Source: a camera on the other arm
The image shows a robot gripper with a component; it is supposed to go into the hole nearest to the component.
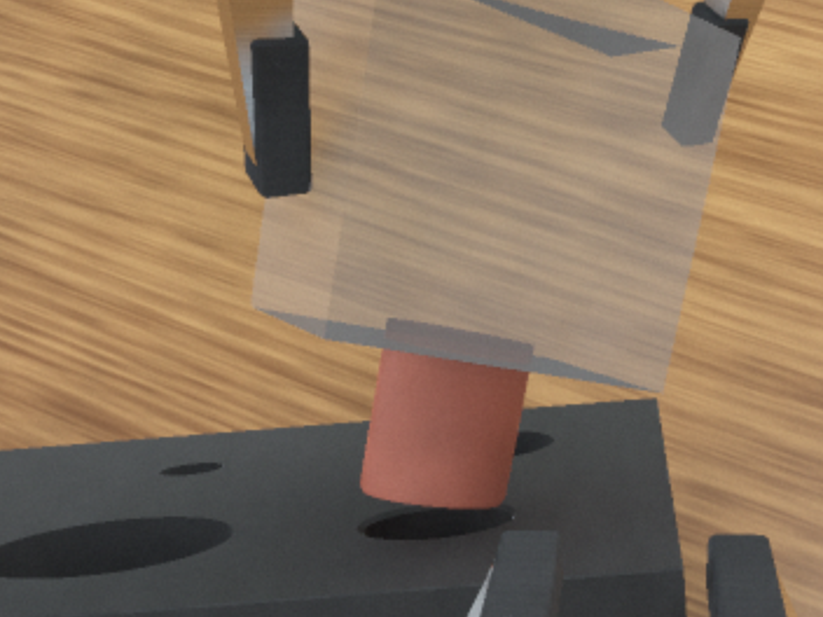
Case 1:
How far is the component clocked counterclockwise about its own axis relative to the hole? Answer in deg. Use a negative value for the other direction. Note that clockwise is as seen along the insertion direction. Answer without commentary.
33.7

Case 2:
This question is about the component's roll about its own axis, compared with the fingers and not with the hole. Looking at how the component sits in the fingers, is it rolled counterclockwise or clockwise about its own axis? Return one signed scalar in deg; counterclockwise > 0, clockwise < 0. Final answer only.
0.1

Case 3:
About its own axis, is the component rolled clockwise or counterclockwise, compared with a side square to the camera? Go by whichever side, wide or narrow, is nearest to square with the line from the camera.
Counterclockwise

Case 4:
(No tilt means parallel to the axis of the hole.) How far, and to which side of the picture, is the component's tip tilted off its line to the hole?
18.9° to the left

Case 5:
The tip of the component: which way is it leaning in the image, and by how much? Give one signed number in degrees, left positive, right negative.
18.9°

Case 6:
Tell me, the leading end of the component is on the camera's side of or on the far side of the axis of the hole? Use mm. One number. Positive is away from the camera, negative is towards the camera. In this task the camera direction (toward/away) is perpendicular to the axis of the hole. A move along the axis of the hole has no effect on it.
-9

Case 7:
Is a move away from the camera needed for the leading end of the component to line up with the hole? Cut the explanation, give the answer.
Yes

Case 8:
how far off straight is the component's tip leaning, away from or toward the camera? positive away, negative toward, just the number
-7.8°

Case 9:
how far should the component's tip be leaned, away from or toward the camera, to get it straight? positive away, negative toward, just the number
+7.8°
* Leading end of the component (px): (434, 497)
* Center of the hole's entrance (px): (437, 520)
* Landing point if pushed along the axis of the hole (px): (441, 539)
